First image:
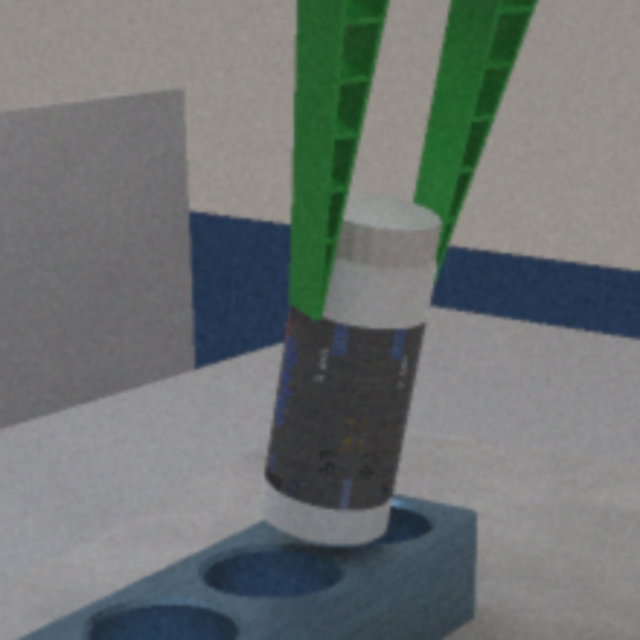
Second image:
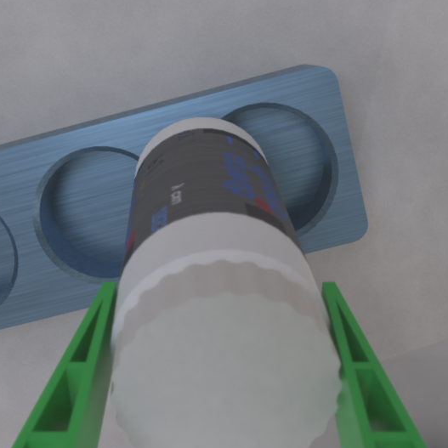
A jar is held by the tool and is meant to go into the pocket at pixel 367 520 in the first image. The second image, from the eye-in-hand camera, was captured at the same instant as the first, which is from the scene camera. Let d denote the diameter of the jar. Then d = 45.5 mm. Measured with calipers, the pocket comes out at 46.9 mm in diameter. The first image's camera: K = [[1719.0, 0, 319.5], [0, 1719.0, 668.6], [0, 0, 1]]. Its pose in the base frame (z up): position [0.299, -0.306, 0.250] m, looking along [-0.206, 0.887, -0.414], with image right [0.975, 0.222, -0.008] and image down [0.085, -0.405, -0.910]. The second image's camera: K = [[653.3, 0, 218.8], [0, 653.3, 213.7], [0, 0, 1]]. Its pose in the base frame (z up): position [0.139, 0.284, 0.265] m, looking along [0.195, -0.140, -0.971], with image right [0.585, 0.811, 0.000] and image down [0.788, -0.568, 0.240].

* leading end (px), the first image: (322, 520)
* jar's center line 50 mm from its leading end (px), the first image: (345, 387)
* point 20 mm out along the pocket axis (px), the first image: (367, 467)
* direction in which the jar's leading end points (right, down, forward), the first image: [-0.16, 0.86, 0.49]
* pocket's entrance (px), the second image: (265, 176)
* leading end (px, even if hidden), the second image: (202, 180)
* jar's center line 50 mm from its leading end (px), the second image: (210, 246)
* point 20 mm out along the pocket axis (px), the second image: (270, 187)
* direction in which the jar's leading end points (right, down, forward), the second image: [-0.07, -0.40, 0.91]
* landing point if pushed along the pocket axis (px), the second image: (202, 177)
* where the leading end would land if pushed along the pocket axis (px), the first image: (322, 534)
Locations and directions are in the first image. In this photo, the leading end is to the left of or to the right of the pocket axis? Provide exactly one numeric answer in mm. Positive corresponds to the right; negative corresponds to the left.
-16.0
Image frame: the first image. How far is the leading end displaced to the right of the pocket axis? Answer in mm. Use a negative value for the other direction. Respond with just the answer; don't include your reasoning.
-16.0
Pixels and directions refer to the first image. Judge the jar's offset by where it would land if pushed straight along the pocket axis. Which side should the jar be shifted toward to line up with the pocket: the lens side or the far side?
the far side
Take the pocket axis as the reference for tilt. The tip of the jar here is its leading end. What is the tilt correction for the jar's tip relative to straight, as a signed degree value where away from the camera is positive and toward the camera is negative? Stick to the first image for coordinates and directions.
-5°
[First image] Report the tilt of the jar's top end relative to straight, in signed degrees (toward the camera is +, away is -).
+5°
